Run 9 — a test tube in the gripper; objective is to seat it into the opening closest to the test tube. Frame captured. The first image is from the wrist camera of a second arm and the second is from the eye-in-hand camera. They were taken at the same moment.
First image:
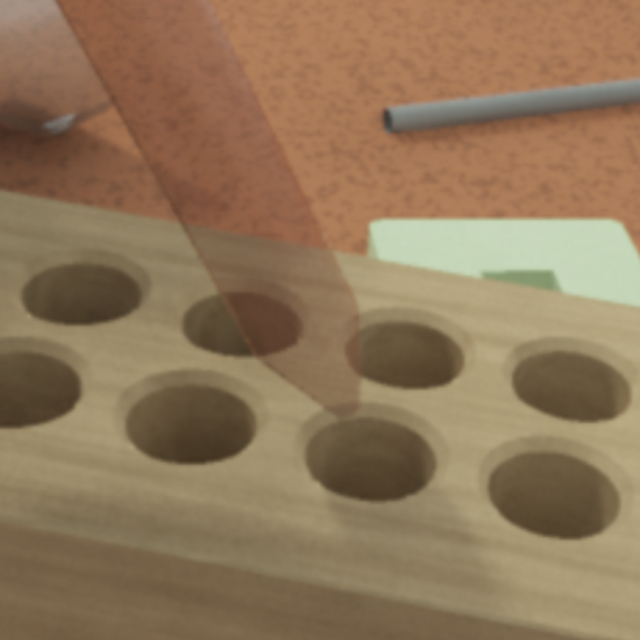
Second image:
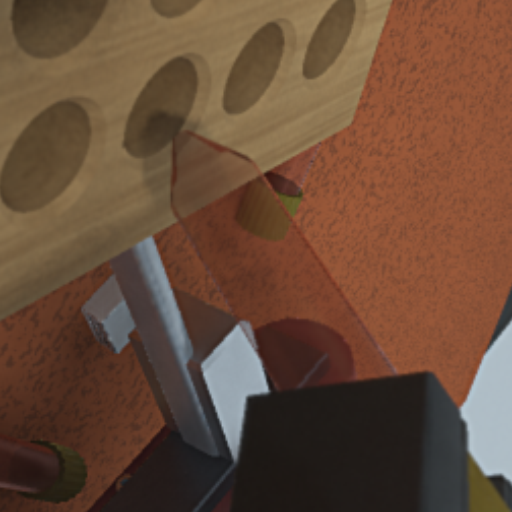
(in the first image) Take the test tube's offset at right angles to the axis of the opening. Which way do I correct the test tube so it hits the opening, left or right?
right
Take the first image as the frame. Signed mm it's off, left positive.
2.7 mm
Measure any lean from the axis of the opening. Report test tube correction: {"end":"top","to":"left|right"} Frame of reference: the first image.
{"end":"top","to":"right"}
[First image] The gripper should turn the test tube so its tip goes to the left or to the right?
So the tip goes to the left.
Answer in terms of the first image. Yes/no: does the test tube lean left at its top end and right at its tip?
yes
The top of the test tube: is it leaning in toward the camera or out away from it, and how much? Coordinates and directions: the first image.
Out away from the camera, 4.3 degrees
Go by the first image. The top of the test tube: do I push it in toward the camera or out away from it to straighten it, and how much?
In toward the camera, 4.3 degrees
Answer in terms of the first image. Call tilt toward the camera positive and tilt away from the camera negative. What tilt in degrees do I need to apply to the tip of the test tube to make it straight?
-4.3°
